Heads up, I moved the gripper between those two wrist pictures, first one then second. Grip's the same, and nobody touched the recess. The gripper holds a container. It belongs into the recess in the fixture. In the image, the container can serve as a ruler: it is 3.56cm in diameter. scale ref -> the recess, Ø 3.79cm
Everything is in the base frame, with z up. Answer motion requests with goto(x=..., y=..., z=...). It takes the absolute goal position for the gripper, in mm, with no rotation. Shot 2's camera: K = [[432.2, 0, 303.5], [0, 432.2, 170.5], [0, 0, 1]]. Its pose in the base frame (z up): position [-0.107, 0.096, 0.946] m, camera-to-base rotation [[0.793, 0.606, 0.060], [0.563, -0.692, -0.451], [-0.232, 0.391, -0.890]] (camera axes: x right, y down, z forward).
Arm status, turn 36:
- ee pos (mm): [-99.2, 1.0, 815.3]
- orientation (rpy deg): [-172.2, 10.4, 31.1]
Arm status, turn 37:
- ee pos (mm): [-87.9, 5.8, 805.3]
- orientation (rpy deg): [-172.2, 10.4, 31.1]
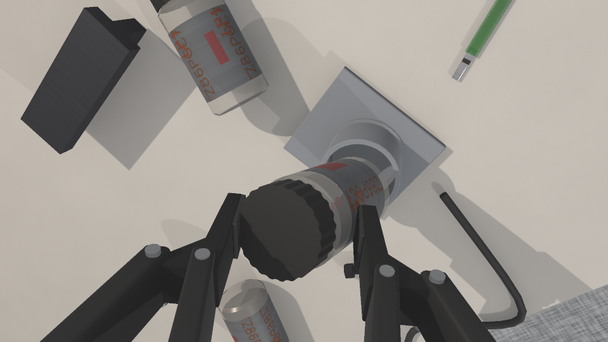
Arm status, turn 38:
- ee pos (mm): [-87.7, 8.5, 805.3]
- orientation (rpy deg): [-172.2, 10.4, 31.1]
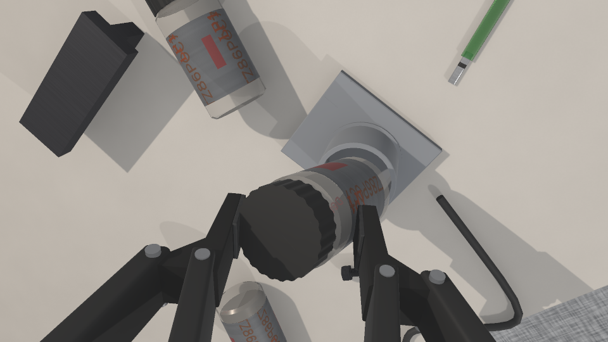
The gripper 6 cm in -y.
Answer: goto(x=-87.7, y=-51.5, z=805.3)
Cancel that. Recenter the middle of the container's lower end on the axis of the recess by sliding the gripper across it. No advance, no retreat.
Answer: goto(x=-88.1, y=5.2, z=805.3)
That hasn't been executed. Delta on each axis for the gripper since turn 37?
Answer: [0.2, 2.7, 0.0]
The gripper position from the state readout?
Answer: [-87.7, 8.5, 805.3]
